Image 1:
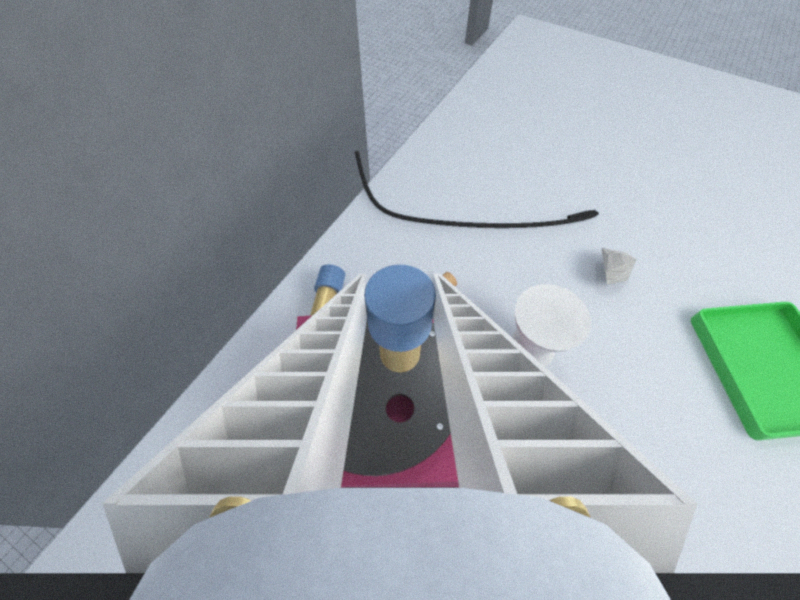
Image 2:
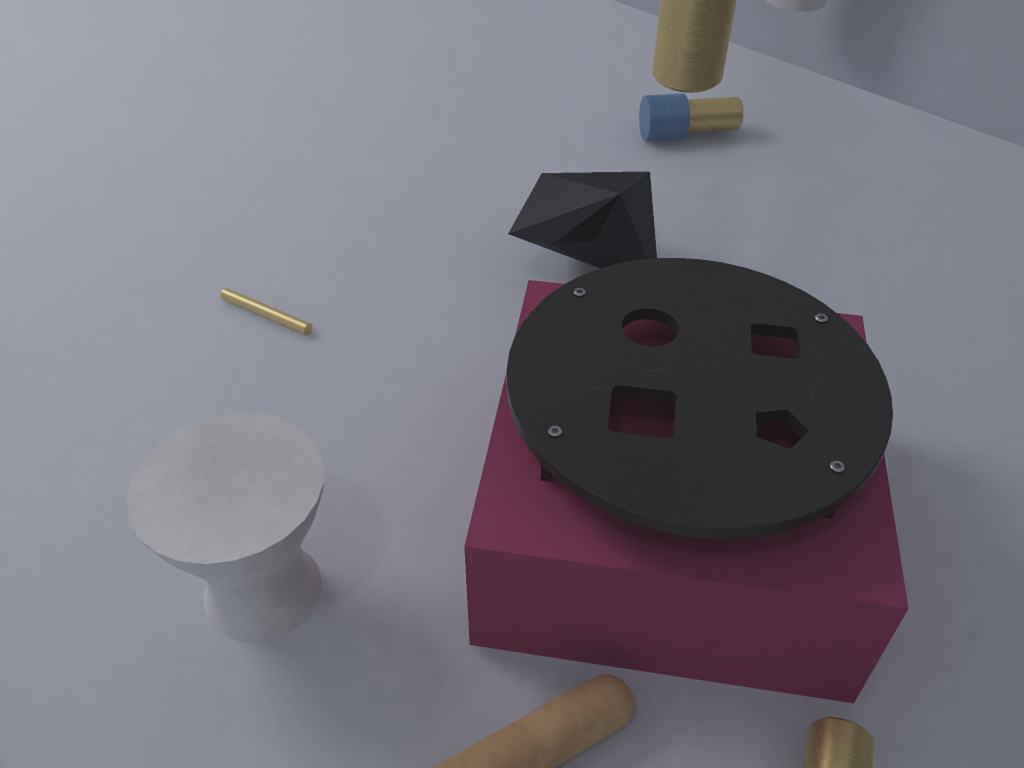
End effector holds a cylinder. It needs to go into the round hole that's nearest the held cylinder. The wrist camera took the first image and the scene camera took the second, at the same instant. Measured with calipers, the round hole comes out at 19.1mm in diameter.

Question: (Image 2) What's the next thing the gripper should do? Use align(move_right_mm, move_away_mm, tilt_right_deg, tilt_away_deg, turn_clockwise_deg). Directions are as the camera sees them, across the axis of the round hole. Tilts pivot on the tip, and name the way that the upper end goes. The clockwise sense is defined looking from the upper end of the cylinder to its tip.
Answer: align(0.0, 0.0, 0, 0, 0)
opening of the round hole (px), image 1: (399, 407)
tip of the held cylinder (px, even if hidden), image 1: (400, 354)
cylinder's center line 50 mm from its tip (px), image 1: (400, 301)
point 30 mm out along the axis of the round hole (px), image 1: (399, 393)
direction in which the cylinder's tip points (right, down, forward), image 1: [0.00, 0.51, 0.86]
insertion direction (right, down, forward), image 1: [0.00, 0.51, 0.86]
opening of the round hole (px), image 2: (650, 327)
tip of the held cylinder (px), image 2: (686, 77)
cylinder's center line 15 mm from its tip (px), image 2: (694, 22)
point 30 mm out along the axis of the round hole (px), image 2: (660, 254)
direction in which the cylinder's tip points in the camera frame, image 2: [-0.01, 0.71, 0.71]
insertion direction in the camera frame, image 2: [0.00, 0.71, 0.71]
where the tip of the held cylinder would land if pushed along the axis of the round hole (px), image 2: (650, 327)
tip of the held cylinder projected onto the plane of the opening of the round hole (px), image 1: (399, 407)
